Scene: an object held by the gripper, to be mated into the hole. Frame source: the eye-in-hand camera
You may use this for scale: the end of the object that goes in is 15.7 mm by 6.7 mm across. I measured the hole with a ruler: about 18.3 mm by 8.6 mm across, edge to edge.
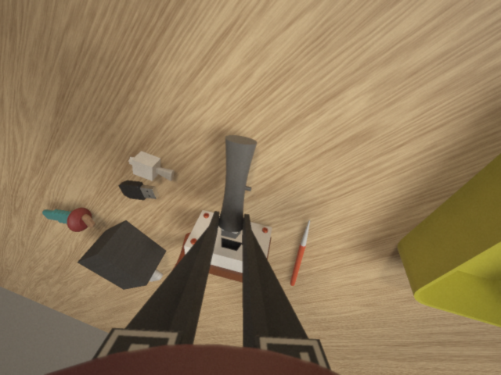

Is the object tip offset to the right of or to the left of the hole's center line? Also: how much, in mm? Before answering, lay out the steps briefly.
Tip at (229, 234), hole at (230, 244)
Gap along the axis ≈ 12.5 mm
Pushed straight in, it lands at (228, 243)
Its miss has a component of 2.0 px to the left
Scale that way ≈ 1.26 px/mm
Offset = 2.0 / 1.26 = 1.6 mm
Answer: 1.6 mm left

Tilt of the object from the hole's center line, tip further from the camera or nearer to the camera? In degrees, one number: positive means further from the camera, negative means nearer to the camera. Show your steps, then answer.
Tip at (229, 234)
50 mm back along its center line: (236, 177)
If it were straight, that would be at (234, 186)
The difference has a component of 10.1 px further from the camera
At about 1.06 px/mm, that's 10.1 / 1.06 = 9.5 mm
Its back end leans asin(9.5 / 50) = 11° that way, so its tip points nearer to the camera
Answer: -11

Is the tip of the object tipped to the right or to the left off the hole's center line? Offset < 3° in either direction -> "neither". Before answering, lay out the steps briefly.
Tip at (229, 234)
50 mm back along its center line: (236, 177)
If it were straight, that would be at (234, 186)
The difference has a component of 1.0 px to the right
At about 1.61 px/mm, that's 1.0 / 1.61 = 0.6 mm
Its back end leans asin(0.6 / 50) = 1° that way, so its tip points to the left
Answer: neither

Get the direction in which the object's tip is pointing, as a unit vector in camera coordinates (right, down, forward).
[-0.14, 0.84, 0.52]

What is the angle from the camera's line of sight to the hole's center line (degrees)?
33

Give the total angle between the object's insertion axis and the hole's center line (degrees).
11
